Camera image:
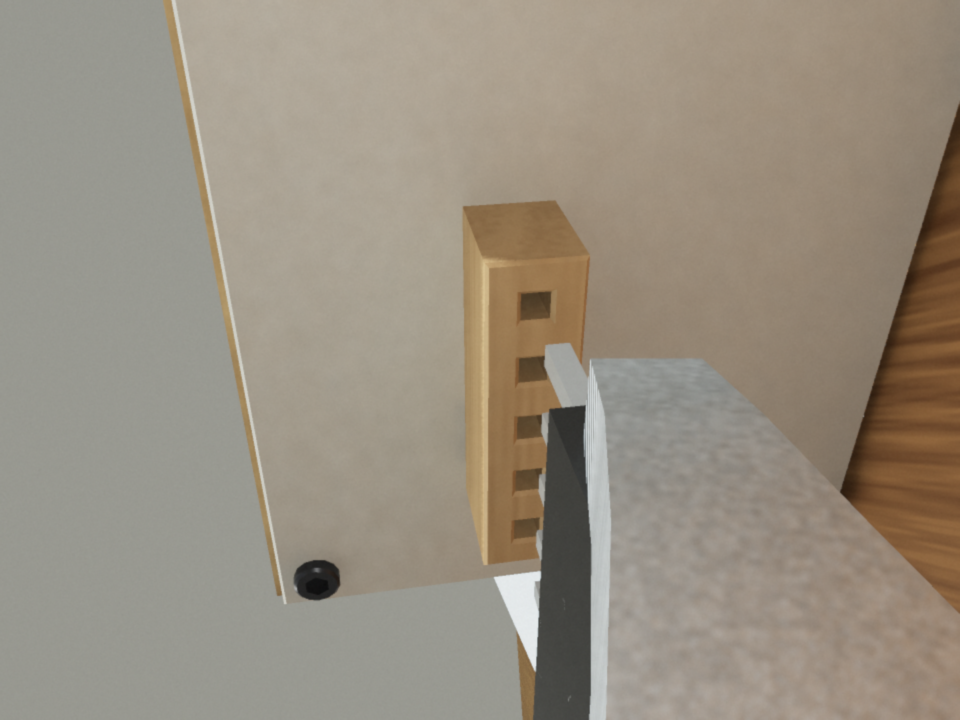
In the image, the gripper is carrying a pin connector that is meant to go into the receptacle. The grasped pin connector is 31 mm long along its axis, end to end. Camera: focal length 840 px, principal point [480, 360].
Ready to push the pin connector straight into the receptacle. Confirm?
Yes. It's lined up and straight, so push it straight in.
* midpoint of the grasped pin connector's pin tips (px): [550, 482]
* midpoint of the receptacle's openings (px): [531, 429]
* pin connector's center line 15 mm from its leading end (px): [588, 588]
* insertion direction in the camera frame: [-0.17, -0.53, 0.83]
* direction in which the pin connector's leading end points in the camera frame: [-0.17, -0.53, 0.83]
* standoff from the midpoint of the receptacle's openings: 0.91 cm
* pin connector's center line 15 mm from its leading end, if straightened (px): [588, 589]
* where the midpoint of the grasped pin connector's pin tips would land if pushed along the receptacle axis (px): [531, 430]
